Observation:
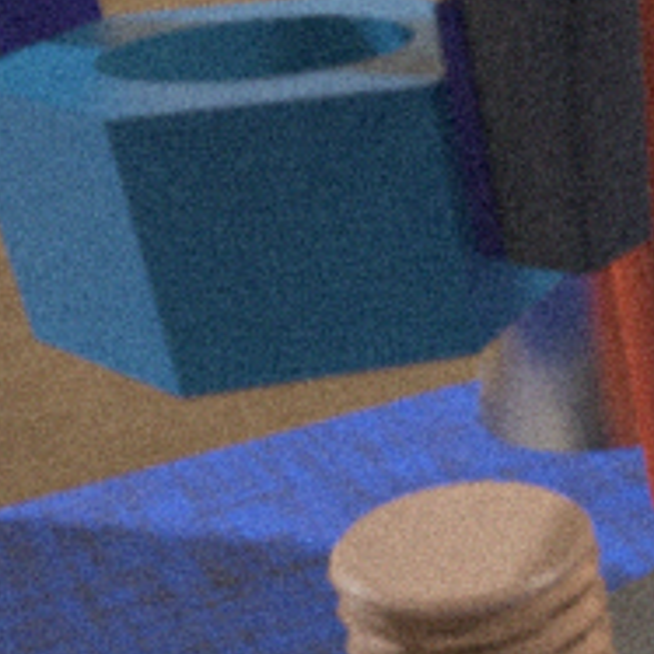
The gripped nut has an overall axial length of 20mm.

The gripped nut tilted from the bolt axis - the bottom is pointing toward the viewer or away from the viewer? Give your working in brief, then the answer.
Bottom at (316, 303)
20 mm back along its center line: (258, 52)
If it were straight, that would be at (256, 55)
The difference has a component of 3.4 px away from the viewer
At about 3.31 px/mm, that's 3.4 / 3.31 = 1.0 mm
Its top leans asin(1.0 / 20) = 3° that way, so its bottom points toward the viewer
So: toward
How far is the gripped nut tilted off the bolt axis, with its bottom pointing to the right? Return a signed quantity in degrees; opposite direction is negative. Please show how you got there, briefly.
Bottom at (316, 303)
20 mm back along its center line: (258, 52)
If it were straight, that would be at (256, 55)
The difference has a component of 1.9 px to the right
At about 13.34 px/mm, that's 1.9 / 13.34 = 0.1 mm
Its top leans asin(0.1 / 20) = 0° that way
So: 0
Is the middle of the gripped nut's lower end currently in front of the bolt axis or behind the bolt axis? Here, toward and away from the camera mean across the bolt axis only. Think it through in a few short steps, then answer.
Bottom at (316, 303), bolt at (462, 537)
Gap along the axis ≈ 20.3 mm
Pushed straight on, it lands at (368, 517)
Its miss has a component of 35.0 px away from the viewer
Scale that way ≈ 5.07 px/mm
Offset = 35.0 / 5.07 = 6.9 mm
So: behind
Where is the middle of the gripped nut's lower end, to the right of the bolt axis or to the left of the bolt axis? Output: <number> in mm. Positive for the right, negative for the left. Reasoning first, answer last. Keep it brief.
Bottom at (316, 303), bolt at (462, 537)
Gap along the axis ≈ 20.3 mm
Pushed straight on, it lands at (368, 517)
Its miss has a component of 87.3 px to the left
Scale that way ≈ 11.44 px/mm
Offset = 87.3 / 11.44 = 7.6 mm
So: -7.6
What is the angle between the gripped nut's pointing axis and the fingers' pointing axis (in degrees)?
3
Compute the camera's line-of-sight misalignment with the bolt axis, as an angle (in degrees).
63
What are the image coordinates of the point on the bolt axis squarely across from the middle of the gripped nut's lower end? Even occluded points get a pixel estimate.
(416, 319)
